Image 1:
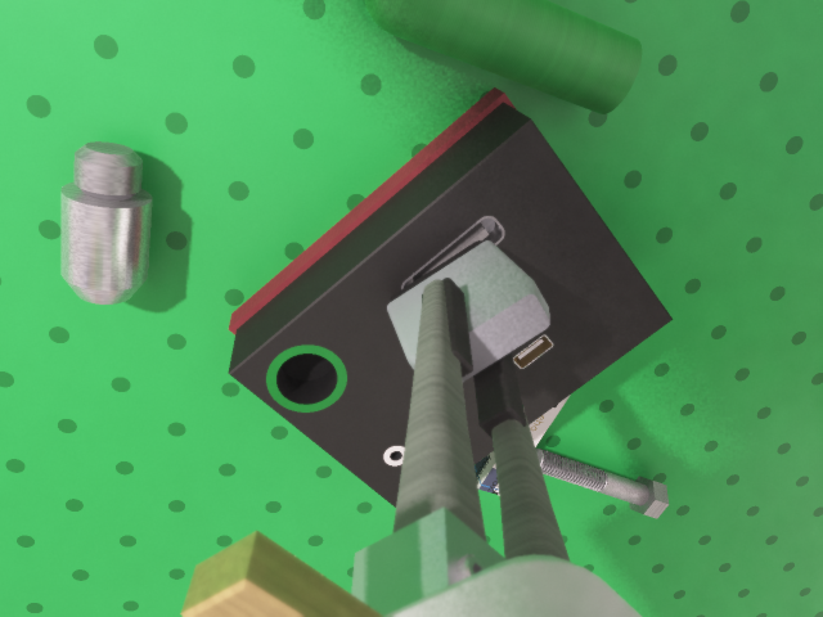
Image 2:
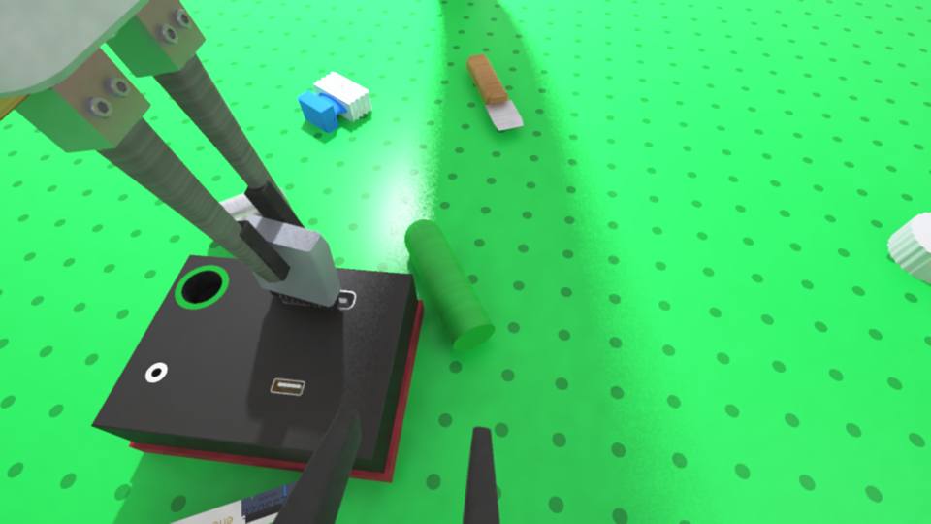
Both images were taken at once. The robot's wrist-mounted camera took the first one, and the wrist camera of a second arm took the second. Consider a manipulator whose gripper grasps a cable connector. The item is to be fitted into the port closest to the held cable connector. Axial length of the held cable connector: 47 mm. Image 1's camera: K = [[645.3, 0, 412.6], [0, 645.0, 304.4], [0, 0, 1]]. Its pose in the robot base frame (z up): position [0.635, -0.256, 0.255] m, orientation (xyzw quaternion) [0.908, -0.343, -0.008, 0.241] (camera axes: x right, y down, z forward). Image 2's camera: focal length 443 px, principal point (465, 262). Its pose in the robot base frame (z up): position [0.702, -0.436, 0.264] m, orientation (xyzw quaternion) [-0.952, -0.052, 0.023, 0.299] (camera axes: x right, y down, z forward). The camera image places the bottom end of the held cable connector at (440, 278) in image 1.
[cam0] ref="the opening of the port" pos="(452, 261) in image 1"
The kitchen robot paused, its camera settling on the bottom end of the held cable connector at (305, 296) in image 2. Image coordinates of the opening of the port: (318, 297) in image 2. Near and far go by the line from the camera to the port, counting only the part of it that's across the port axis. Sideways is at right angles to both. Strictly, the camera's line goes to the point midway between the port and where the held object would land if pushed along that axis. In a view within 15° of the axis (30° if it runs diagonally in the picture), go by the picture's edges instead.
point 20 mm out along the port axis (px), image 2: (305, 274)
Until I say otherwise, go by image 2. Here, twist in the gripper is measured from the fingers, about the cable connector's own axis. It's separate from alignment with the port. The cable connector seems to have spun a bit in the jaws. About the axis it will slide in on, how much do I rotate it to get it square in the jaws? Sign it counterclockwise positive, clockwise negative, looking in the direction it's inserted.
9°
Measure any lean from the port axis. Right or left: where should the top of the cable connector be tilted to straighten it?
left
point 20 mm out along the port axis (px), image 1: (467, 289)
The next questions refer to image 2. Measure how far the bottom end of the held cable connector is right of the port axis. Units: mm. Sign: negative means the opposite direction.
-5
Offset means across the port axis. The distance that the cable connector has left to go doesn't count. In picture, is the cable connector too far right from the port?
No
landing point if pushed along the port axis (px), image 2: (306, 298)
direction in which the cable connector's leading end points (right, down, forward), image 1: [-0.19, -0.37, 0.91]
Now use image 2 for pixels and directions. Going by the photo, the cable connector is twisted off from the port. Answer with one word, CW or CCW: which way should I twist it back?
CCW
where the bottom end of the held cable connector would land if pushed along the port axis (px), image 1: (439, 276)
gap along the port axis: 1 mm
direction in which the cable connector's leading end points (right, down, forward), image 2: [-0.07, 0.60, 0.80]
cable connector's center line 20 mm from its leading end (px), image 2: (295, 272)
